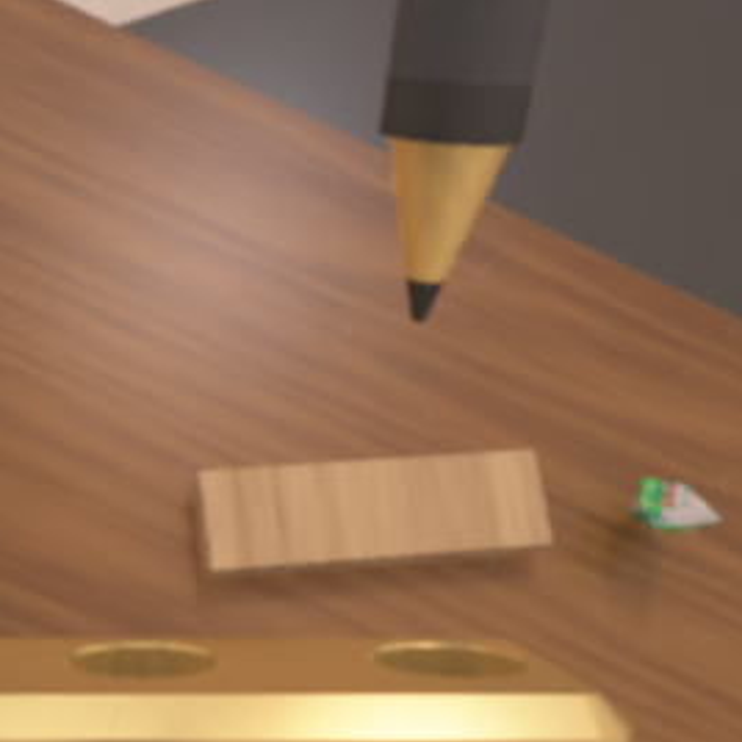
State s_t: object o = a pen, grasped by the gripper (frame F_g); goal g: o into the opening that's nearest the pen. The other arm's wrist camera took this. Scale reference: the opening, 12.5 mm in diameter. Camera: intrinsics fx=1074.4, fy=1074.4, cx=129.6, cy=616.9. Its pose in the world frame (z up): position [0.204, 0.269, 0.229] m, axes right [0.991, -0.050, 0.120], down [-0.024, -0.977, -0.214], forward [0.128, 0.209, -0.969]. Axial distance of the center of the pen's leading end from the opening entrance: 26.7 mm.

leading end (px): (418, 320)
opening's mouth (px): (448, 658)
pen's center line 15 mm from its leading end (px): (456, 98)
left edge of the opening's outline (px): (371, 654)
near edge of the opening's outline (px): (449, 675)
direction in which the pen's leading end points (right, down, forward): [-0.04, 0.86, 0.51]
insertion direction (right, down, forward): [0.00, 0.98, 0.18]
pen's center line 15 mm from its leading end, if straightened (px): (428, 105)
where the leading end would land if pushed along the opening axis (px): (401, 669)
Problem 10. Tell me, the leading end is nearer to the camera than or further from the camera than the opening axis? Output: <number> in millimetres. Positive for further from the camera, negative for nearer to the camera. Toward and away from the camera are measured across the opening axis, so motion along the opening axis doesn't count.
-5.1
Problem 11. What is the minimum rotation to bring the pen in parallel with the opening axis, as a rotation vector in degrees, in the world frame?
[-20, 0, -1]
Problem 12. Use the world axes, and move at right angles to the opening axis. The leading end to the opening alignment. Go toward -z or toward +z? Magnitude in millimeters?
-z, 3.0 mm
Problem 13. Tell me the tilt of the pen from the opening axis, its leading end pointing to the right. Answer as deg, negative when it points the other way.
-7
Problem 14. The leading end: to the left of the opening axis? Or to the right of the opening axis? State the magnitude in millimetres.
left, 3.6 mm
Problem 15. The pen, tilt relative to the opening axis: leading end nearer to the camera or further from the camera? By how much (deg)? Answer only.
further, 19°
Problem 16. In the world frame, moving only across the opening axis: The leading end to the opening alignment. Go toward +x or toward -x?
+x
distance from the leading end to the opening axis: 6.2 mm
